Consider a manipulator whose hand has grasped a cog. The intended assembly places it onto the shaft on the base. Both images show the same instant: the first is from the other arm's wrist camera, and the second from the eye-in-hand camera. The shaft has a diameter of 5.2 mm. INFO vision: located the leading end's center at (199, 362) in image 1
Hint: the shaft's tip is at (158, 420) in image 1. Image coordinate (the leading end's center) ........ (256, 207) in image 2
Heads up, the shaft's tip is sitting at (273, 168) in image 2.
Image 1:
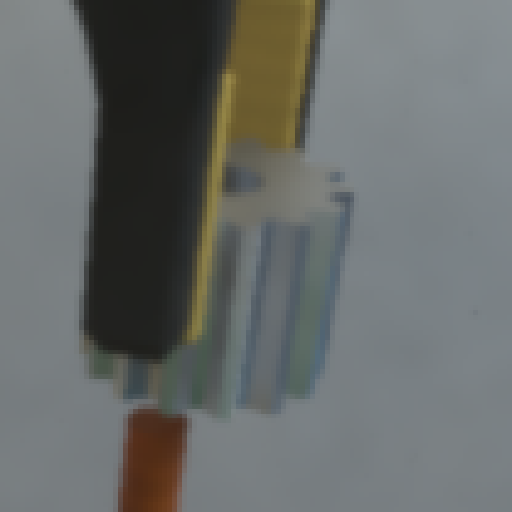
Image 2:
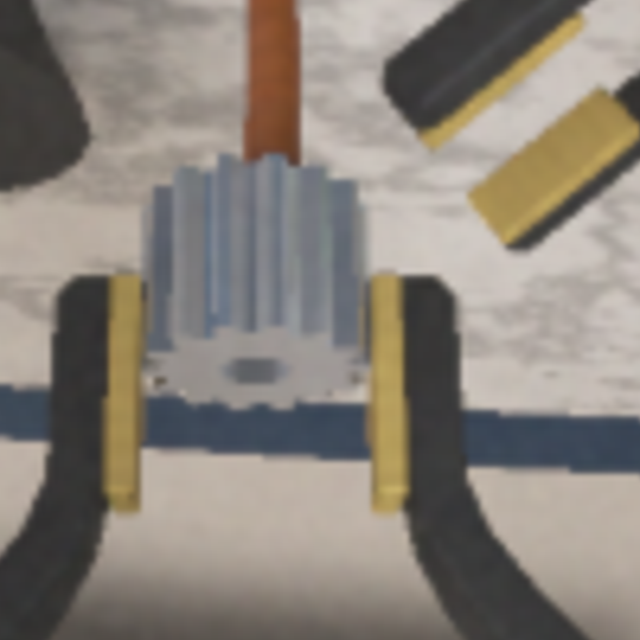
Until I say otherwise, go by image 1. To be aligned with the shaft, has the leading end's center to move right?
no
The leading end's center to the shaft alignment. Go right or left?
left
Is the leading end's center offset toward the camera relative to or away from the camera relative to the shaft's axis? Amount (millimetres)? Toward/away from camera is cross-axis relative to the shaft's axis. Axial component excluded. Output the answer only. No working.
0.9 mm away
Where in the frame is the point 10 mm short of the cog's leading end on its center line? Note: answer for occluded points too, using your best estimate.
(214, 246)
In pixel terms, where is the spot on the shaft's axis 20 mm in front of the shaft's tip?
(184, 188)
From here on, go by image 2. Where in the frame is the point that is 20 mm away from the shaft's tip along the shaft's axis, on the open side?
(274, 374)
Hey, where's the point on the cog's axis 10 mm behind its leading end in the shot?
(256, 311)
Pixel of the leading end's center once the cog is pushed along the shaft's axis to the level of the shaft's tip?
(256, 155)
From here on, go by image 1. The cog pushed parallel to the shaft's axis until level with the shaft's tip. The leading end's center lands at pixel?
(192, 418)
